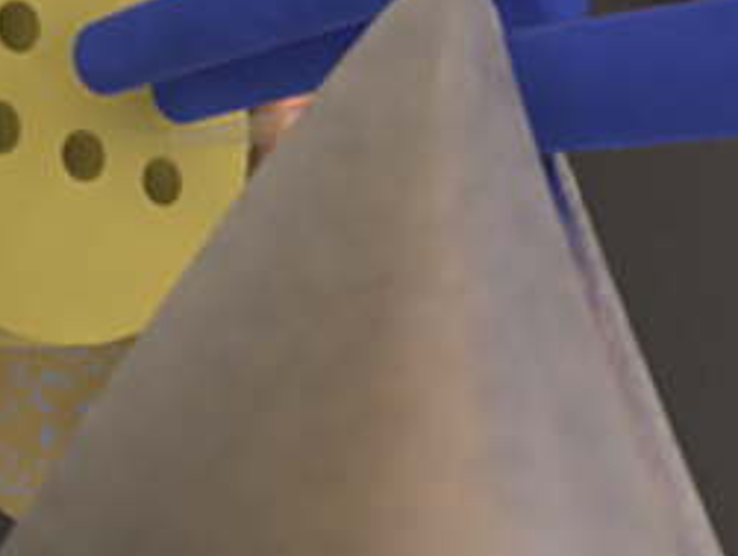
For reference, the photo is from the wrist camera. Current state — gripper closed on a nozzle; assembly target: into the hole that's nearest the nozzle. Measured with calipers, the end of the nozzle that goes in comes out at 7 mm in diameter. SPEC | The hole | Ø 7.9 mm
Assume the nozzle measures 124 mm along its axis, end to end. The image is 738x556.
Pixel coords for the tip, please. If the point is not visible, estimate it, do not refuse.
(176, 142)
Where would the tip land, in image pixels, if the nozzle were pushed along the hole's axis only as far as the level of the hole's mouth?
(80, 165)
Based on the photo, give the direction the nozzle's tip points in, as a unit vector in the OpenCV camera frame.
[-0.82, 0.07, 0.56]
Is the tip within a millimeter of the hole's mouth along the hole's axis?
No
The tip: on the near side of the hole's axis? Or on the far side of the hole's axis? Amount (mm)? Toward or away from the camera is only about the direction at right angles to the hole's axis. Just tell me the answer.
Near side, 1.0 mm
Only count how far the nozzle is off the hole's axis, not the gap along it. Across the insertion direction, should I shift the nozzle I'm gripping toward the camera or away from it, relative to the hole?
I should shift it away from the camera.
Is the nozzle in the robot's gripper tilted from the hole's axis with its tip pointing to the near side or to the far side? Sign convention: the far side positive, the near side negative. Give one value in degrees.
6
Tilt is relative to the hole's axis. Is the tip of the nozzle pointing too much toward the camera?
No
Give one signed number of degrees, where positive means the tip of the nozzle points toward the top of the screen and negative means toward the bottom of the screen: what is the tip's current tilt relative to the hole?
3
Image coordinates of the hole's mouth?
(83, 155)
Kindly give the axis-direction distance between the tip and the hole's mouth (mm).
24.1 mm
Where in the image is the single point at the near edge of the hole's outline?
(62, 161)
